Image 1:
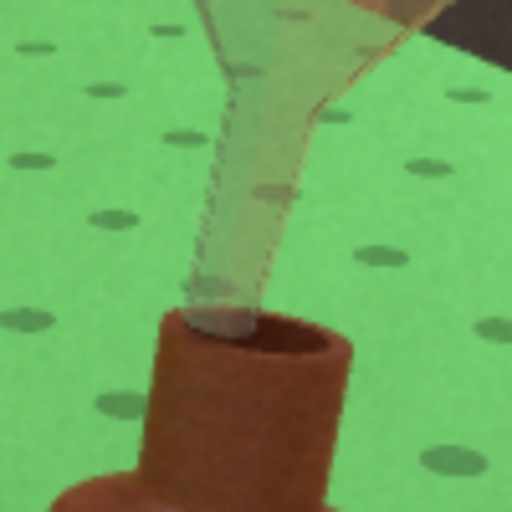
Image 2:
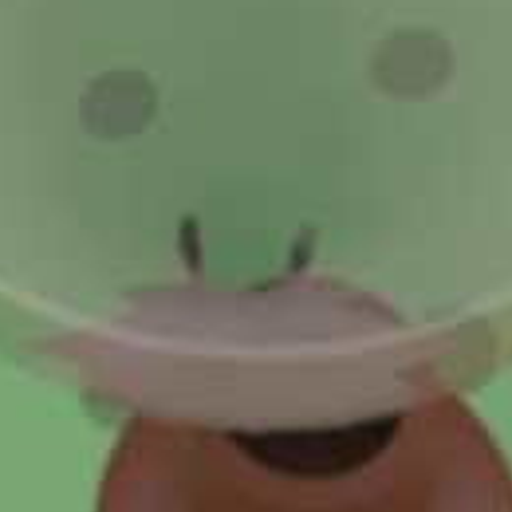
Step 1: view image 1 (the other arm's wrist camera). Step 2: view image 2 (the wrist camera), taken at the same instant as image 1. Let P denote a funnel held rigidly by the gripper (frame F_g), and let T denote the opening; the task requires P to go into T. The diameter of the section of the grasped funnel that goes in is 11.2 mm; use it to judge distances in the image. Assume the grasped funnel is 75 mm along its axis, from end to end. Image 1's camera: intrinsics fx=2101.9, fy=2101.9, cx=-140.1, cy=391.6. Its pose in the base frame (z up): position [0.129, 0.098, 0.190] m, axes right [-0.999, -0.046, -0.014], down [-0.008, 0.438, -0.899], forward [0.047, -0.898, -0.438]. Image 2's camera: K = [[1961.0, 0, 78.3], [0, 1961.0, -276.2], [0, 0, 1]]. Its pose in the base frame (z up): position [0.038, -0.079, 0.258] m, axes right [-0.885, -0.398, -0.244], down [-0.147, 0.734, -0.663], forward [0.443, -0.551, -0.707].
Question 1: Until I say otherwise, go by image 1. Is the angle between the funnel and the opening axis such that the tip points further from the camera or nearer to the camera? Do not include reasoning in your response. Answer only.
Further
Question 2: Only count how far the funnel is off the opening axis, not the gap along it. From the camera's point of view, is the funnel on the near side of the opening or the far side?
The near side.
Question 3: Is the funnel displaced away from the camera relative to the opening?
No
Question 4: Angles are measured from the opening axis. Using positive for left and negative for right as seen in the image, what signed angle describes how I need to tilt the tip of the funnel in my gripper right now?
-4.7°
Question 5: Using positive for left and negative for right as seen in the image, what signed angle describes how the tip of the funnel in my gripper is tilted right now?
4.7°
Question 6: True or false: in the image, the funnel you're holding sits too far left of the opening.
True
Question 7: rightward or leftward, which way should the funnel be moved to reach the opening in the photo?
rightward
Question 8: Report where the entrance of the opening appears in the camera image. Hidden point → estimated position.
(257, 332)
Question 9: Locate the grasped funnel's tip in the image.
(217, 322)
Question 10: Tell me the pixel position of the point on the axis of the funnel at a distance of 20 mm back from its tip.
(256, 169)
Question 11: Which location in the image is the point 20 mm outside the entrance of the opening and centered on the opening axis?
(284, 175)
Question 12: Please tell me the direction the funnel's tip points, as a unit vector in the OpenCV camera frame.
[-0.17, 0.90, 0.40]
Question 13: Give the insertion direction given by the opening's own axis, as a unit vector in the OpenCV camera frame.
[-0.11, 0.95, 0.30]
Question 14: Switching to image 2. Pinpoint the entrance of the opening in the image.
(308, 387)
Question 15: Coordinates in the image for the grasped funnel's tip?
(245, 379)
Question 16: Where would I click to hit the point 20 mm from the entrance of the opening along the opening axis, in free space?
(308, 268)
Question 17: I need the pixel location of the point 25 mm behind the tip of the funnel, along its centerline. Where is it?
(246, 259)
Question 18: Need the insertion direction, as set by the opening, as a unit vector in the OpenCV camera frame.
[0.08, 0.74, 0.66]
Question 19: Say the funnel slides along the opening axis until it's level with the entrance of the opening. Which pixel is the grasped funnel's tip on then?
(246, 386)
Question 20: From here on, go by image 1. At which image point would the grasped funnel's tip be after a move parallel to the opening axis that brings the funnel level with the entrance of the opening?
(215, 332)
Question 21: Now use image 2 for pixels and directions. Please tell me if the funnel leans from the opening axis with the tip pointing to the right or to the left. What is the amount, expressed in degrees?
Left, 1.2 deg
